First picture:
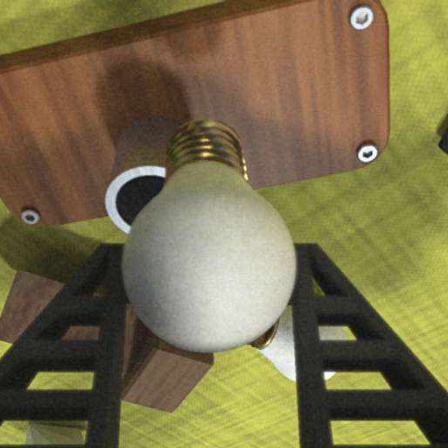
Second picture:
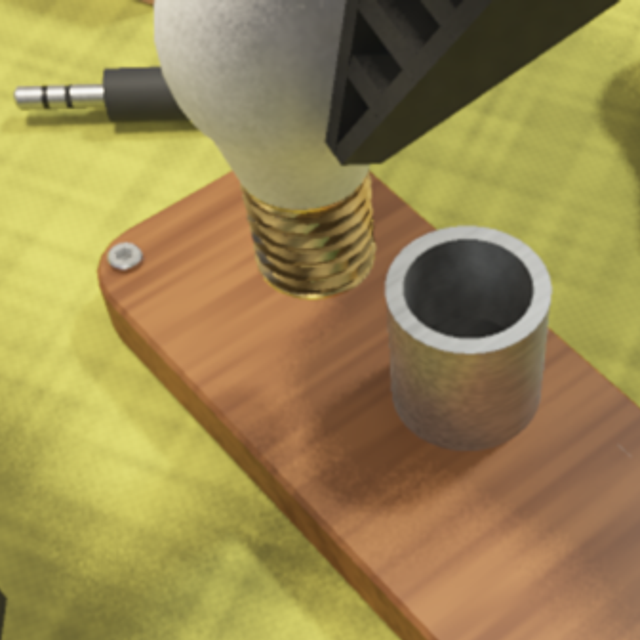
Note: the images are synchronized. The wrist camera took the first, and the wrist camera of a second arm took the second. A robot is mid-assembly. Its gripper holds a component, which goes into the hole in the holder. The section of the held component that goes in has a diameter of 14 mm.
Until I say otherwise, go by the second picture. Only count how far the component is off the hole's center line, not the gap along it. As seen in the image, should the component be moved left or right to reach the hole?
Right
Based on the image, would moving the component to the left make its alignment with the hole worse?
Yes
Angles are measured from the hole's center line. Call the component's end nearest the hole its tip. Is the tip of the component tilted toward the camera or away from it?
toward
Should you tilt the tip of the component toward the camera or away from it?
away
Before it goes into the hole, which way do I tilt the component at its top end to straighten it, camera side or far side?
Camera side
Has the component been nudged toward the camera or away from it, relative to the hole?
Away from it
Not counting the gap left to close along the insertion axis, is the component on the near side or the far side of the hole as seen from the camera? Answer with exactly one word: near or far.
far
